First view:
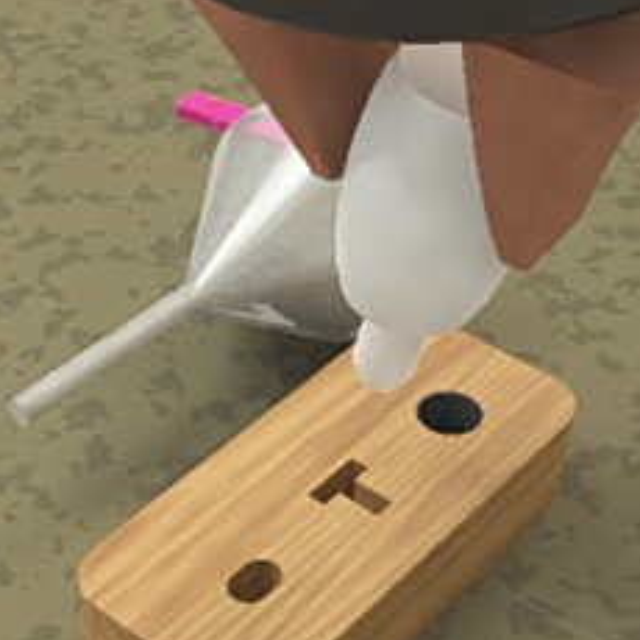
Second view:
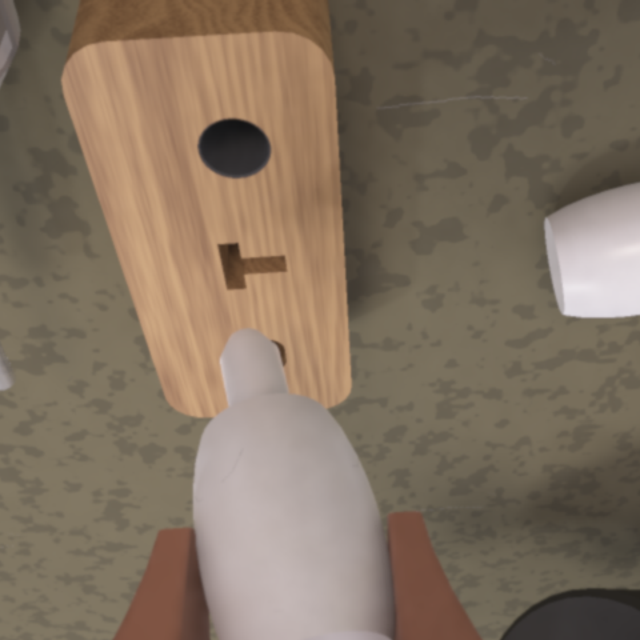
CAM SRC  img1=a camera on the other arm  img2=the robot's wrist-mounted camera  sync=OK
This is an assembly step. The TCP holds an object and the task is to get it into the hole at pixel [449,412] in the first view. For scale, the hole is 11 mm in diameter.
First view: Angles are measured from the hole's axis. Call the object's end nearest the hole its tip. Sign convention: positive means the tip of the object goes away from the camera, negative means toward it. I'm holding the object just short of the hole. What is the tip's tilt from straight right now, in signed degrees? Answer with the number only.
5

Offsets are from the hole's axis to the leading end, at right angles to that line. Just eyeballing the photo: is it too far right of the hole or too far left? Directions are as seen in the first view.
It's too far left.

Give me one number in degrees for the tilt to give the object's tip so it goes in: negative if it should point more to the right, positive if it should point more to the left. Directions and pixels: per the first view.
-9°

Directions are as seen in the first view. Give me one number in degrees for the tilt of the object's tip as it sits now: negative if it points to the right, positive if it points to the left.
+9°

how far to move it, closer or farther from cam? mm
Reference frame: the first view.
farther, 18.3 mm

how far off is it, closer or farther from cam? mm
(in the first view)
closer, 18.3 mm

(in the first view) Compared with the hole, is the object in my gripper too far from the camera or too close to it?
It's too close to the camera.
